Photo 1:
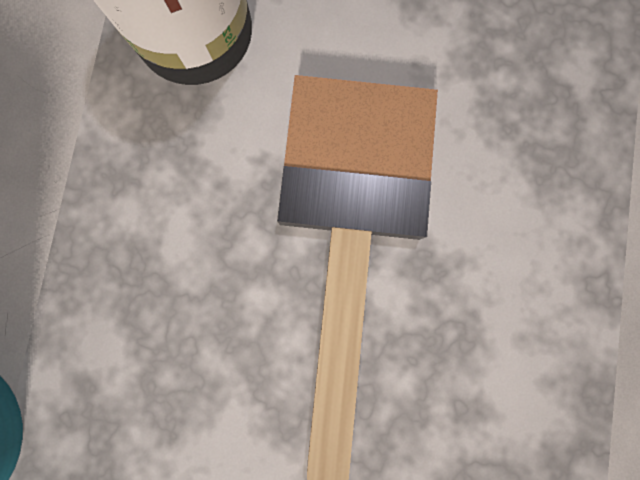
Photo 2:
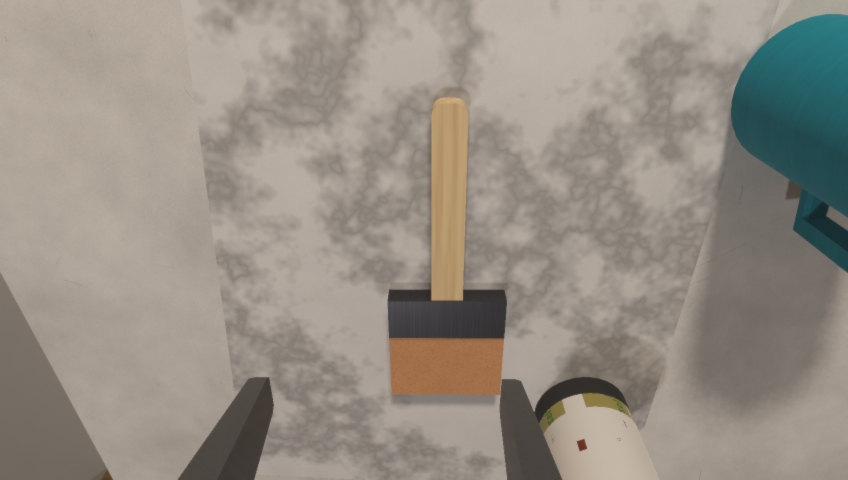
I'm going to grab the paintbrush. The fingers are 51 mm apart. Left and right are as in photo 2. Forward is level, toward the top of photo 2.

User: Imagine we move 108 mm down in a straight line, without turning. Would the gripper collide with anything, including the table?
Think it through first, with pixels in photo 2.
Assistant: Path of the gripper's tip: (385, 392) to (406, 199)
Height above the table: 188 mm to 80 mm
Nothing is in the way.
Answer: No.
